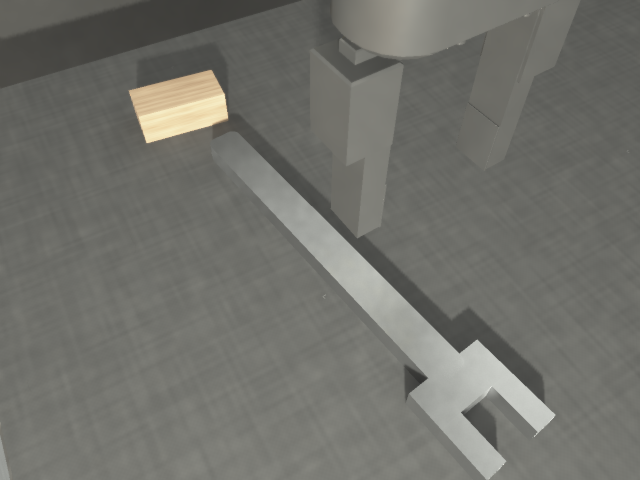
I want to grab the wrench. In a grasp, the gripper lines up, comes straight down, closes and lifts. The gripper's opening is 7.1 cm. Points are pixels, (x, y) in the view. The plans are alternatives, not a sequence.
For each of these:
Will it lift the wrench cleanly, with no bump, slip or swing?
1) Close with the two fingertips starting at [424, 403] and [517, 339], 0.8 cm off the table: No.
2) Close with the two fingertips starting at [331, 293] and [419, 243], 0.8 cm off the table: Yes.
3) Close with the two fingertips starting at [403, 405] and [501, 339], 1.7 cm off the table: No.
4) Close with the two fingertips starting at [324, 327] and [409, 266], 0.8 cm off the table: Yes.
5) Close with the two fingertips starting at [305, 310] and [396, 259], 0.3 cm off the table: Yes.
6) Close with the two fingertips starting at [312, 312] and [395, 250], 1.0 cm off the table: Yes.
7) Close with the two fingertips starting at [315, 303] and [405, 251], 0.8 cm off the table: Yes.
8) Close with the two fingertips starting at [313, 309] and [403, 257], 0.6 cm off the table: Yes.
